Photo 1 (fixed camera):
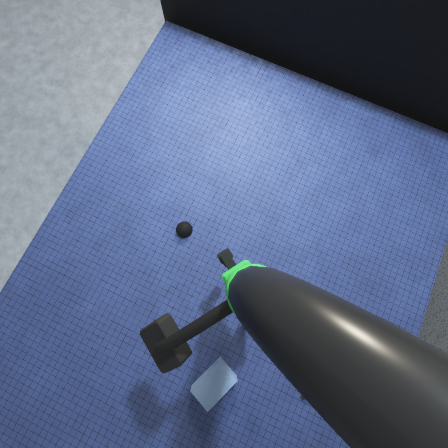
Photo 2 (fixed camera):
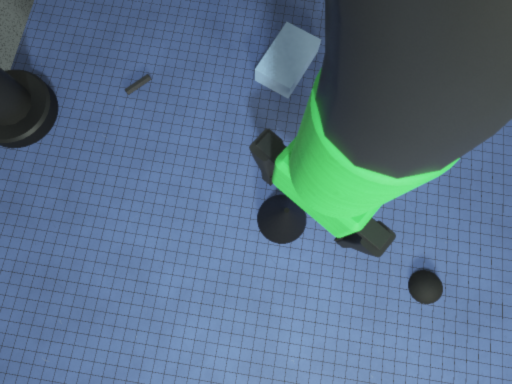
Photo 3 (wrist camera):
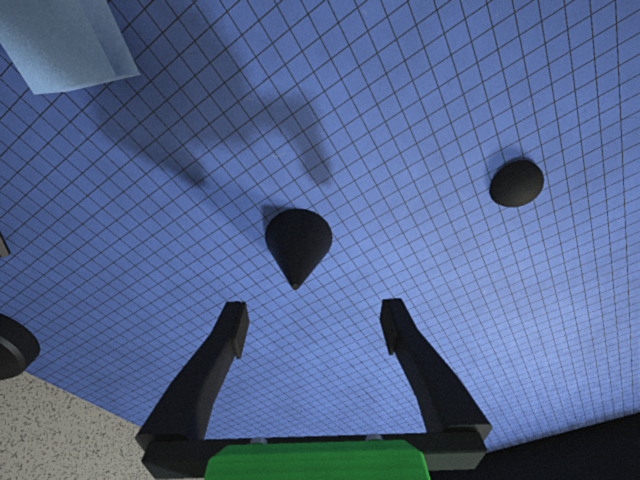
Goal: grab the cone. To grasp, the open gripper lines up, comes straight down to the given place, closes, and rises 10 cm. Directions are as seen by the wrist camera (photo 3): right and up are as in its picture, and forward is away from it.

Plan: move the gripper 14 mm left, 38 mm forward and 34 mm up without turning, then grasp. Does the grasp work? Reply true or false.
false

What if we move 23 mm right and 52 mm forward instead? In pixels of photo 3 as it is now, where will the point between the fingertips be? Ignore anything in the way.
(348, 291)

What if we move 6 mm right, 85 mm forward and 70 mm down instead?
(324, 368)

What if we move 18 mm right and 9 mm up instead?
(348, 293)

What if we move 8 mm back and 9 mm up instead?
(314, 296)

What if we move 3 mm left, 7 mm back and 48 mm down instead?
(308, 409)

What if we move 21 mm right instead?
(354, 310)

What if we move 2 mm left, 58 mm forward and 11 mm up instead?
(313, 275)

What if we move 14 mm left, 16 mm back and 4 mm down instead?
(283, 327)
